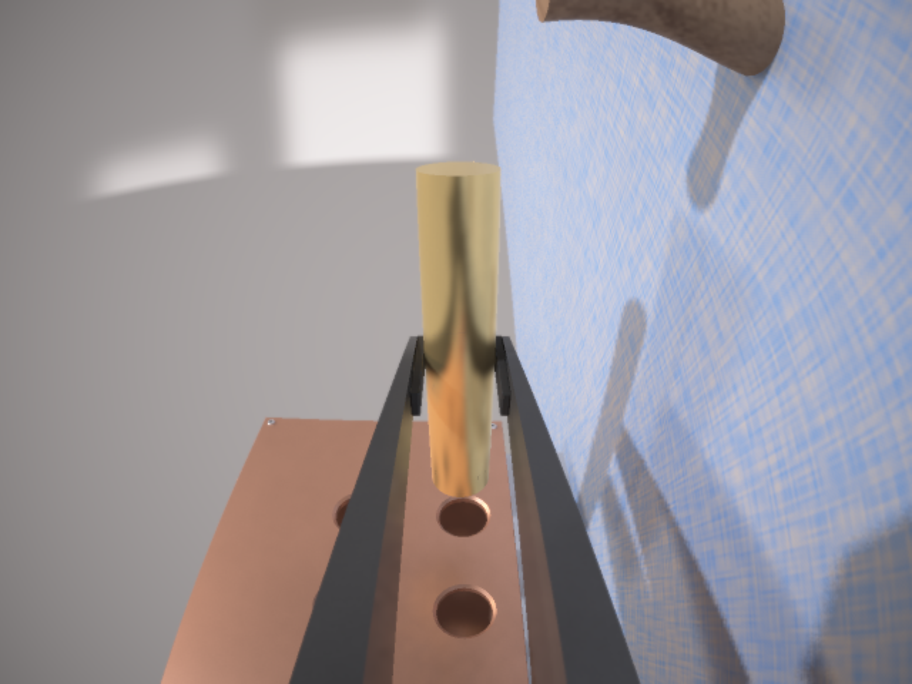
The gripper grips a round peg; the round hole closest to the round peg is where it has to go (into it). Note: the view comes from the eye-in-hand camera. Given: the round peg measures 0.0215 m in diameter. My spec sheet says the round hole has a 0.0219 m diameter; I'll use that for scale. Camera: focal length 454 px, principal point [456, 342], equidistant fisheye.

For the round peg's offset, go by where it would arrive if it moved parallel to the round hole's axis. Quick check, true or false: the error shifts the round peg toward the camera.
True
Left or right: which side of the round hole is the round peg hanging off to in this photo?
left
